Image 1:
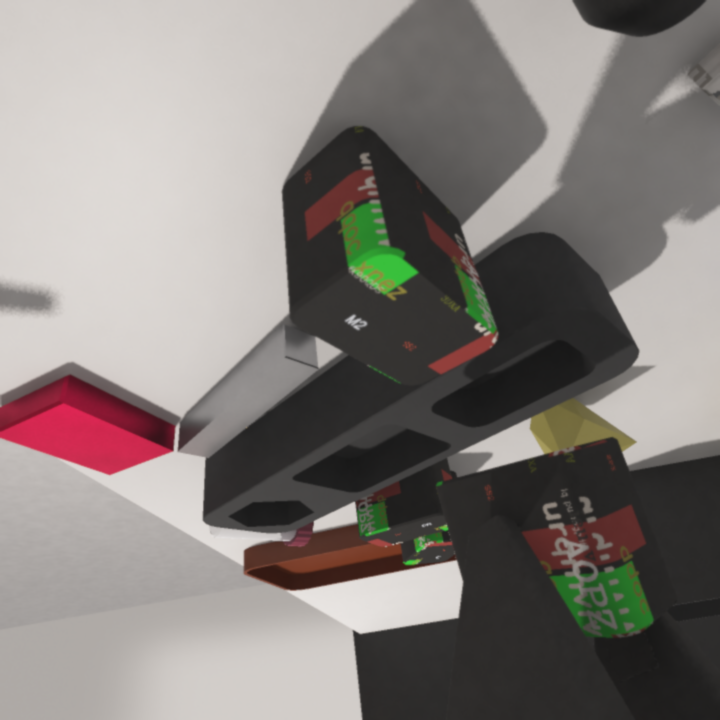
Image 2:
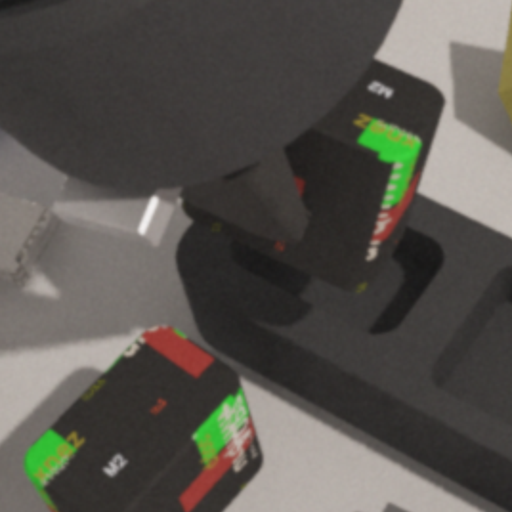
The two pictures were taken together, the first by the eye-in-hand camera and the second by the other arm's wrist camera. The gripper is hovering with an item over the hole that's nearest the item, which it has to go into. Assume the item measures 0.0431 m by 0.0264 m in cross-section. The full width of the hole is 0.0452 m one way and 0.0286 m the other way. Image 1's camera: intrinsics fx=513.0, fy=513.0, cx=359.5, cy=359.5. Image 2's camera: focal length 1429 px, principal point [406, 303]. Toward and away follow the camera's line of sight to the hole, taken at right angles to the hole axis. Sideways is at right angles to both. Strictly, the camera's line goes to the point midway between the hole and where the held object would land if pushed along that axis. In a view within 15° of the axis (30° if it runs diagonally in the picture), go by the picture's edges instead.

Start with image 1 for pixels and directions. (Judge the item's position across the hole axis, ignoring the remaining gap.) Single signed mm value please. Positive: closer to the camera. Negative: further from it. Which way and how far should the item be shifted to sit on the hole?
-9.9
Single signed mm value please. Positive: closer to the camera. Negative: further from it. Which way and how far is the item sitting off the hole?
9.9
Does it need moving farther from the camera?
Yes.
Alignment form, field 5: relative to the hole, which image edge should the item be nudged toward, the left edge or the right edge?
Right edge
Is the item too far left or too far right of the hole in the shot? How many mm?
Left, 3.7 mm
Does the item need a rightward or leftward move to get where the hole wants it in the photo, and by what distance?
Rightward, 3.7 mm
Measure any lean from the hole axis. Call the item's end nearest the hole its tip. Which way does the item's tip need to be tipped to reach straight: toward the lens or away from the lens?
Away from the lens, by 19°.
